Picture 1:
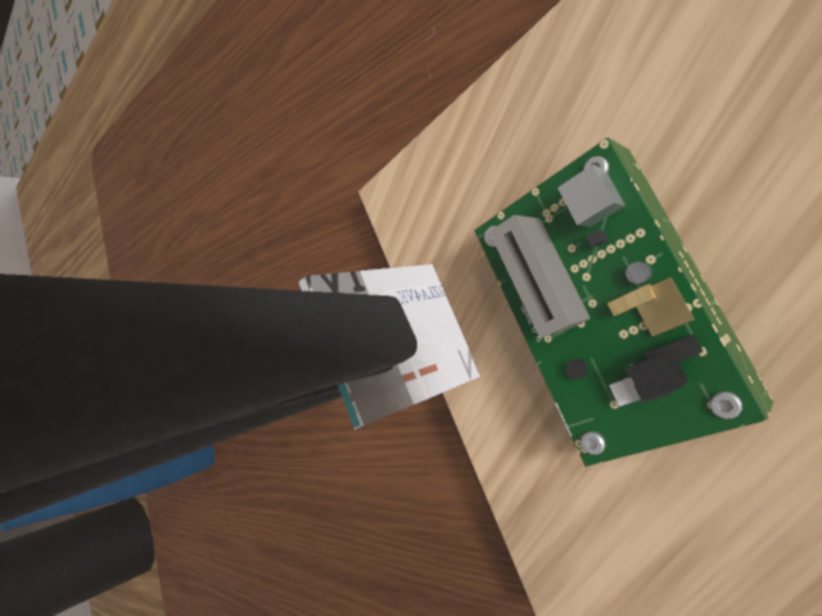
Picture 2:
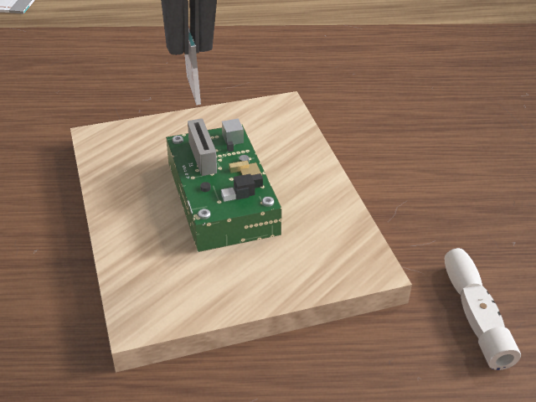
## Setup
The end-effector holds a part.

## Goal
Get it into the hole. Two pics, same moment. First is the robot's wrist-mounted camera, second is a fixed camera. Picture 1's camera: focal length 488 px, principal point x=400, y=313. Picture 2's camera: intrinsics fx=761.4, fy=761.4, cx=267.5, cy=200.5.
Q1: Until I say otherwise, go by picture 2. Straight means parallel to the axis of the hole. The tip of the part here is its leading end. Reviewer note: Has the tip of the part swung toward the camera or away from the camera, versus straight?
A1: The tip has swung 2° away from the camera.

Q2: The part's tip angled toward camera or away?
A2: away

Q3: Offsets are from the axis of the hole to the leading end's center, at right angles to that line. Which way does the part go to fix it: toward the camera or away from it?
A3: Away from the camera, 7.6 mm.

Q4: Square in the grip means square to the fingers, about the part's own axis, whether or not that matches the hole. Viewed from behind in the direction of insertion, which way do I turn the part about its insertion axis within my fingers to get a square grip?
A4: Anticlockwise

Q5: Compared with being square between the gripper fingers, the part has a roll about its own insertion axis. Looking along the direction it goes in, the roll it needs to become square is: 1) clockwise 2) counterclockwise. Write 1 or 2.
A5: 2

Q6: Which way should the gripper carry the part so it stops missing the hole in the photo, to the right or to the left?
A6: It should carry it to the right.

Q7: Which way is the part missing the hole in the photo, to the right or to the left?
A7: It's missing it to the left.

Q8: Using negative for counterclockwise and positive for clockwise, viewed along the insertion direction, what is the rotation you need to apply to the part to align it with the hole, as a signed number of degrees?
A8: -2°
